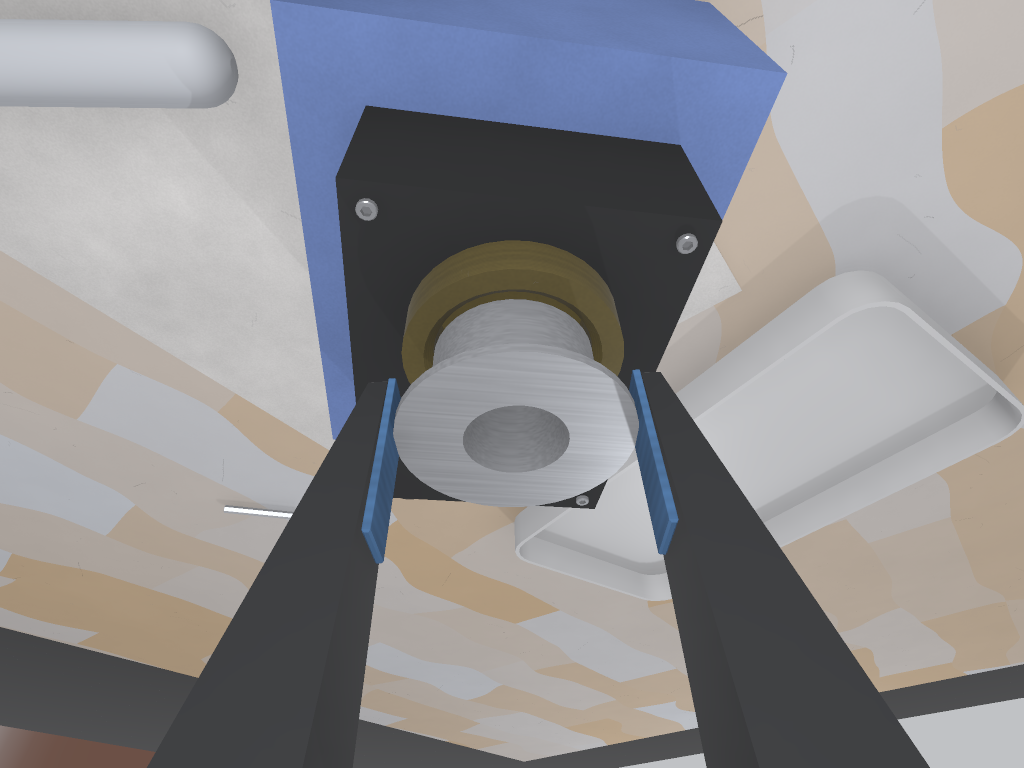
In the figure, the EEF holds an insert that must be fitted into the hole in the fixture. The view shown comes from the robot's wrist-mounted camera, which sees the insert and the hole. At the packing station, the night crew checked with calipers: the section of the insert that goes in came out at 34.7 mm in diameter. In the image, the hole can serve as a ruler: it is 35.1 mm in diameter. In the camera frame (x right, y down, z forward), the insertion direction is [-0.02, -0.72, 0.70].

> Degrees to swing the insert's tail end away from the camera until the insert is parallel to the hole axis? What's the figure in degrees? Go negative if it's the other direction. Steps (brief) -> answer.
If it were straight, the insert would be seen about 44° from end-on
It's seen about 44° from end-on
Its tail end leans 44 - 44 = 0°
Answer: 0
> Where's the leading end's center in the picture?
(513,362)
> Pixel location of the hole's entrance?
(513,362)
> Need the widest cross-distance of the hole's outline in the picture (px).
160 px
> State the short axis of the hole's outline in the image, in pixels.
116 px
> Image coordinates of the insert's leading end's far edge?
(514,414)
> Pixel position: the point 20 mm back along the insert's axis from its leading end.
(515,433)
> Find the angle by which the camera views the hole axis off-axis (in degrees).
44°
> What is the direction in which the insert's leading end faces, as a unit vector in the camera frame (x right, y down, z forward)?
[-0.02, -0.72, 0.70]
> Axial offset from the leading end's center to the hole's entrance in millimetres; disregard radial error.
0.2 mm
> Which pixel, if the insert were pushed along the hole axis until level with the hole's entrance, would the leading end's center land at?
(513,362)
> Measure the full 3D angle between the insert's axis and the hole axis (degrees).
0°
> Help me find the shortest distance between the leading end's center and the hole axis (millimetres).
0.0 mm
